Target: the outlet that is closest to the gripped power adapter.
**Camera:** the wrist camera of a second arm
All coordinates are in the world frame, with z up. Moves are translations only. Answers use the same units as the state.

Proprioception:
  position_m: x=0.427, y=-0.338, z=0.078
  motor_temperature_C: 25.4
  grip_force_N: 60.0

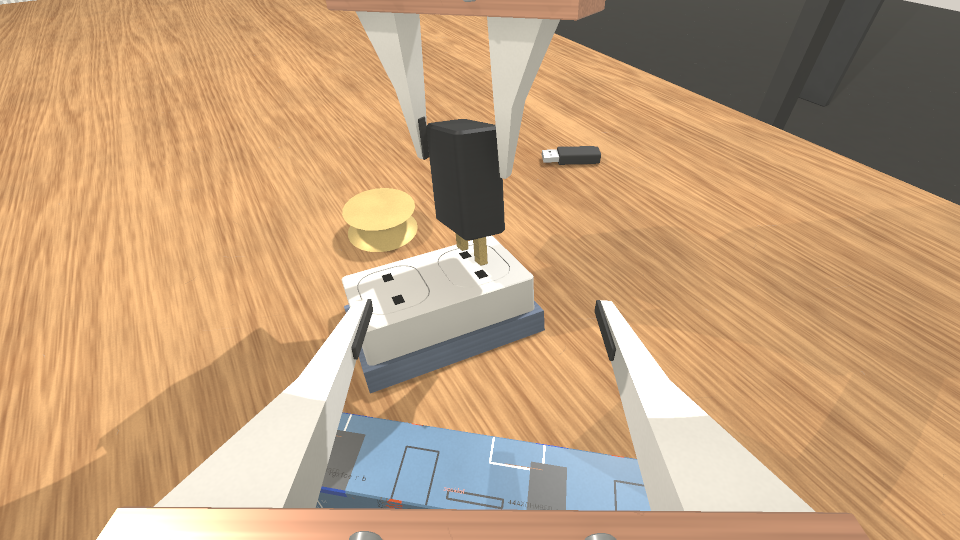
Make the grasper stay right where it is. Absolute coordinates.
x=0.427, y=-0.338, z=0.078

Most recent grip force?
60.0 N
